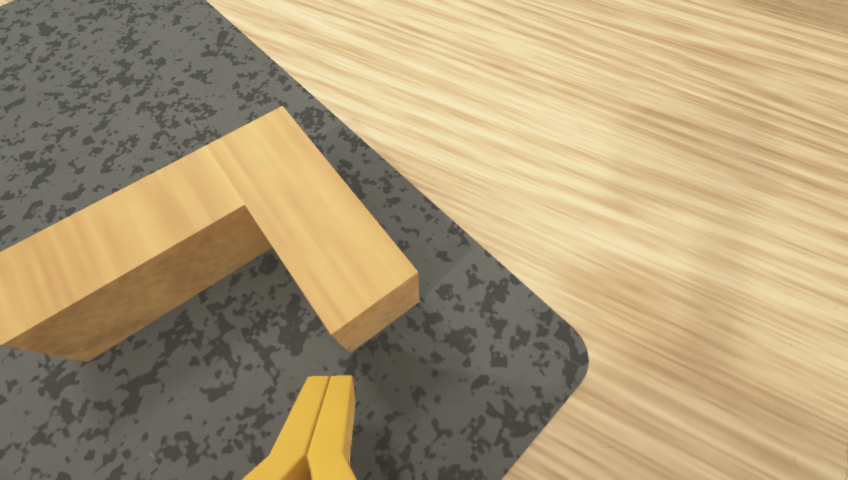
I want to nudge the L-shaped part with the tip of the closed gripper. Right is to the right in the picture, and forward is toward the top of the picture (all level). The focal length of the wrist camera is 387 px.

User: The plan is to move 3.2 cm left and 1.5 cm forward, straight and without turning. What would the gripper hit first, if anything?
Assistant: Nothing
